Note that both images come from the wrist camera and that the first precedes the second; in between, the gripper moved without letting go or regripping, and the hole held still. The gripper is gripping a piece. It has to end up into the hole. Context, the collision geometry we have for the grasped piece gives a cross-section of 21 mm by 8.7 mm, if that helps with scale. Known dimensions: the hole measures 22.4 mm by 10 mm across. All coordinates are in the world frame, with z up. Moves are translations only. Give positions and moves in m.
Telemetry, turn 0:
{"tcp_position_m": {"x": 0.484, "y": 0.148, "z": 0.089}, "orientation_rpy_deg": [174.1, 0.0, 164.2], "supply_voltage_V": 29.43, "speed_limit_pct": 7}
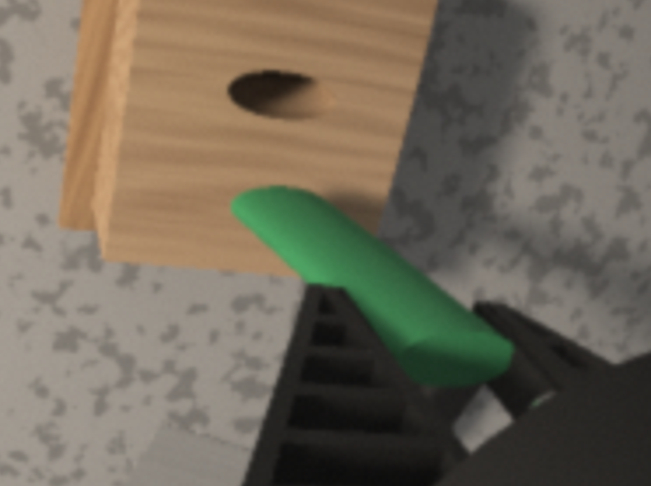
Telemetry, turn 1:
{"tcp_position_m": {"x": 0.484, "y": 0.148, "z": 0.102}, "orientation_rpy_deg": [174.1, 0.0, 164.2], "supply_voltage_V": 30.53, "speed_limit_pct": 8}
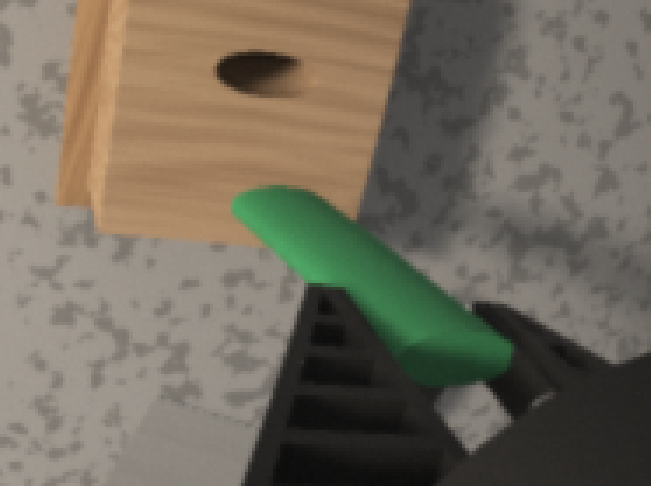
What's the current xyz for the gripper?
{"x": 0.484, "y": 0.148, "z": 0.102}

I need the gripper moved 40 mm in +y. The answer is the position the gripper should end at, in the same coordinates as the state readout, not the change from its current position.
{"x": 0.484, "y": 0.188, "z": 0.102}
